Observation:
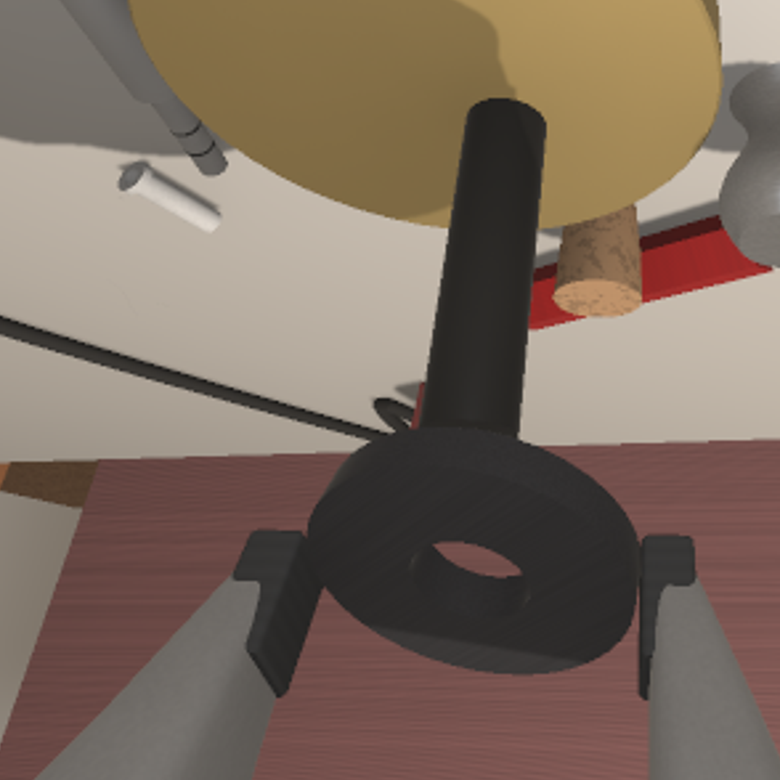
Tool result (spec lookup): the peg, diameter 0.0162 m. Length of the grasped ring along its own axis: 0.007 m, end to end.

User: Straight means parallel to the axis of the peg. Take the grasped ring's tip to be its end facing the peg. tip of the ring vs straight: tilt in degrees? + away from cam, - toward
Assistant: +27°
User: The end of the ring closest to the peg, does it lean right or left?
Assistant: It leans right.
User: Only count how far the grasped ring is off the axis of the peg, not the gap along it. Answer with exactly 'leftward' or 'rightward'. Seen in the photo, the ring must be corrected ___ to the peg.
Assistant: leftward
